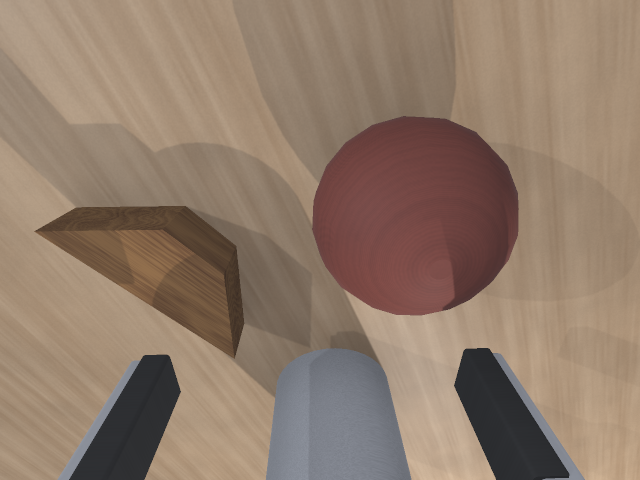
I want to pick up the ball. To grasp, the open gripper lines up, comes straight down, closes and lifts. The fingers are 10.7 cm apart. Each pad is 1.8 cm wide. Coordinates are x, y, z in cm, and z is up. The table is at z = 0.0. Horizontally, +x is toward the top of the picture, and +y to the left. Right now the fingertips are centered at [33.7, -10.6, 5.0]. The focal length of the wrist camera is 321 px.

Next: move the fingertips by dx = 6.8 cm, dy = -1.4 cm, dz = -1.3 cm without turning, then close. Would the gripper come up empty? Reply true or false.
false

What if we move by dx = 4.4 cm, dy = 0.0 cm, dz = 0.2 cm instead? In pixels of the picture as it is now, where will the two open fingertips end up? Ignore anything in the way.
[144, 279] and [488, 273]
